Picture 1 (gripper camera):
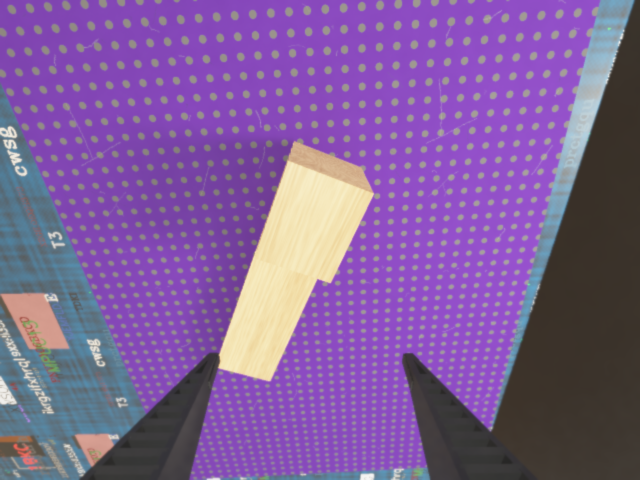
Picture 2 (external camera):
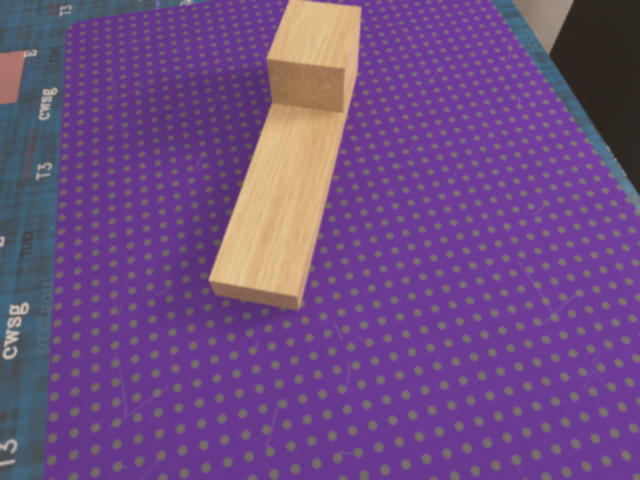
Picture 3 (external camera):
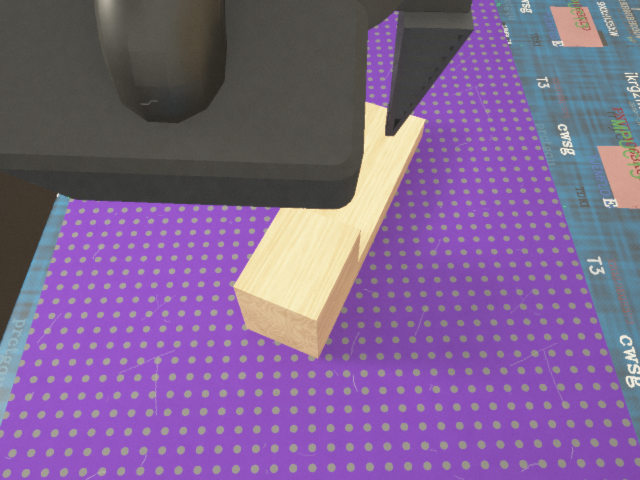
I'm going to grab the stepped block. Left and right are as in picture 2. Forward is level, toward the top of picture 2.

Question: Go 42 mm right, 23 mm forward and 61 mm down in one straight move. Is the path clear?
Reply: No.
